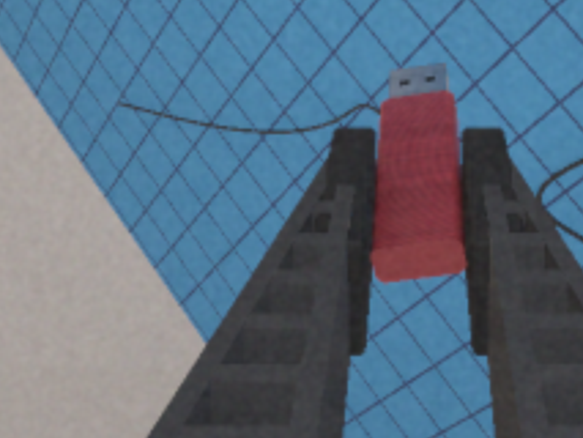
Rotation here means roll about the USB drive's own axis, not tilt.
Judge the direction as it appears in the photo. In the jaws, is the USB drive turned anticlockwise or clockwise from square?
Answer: anticlockwise
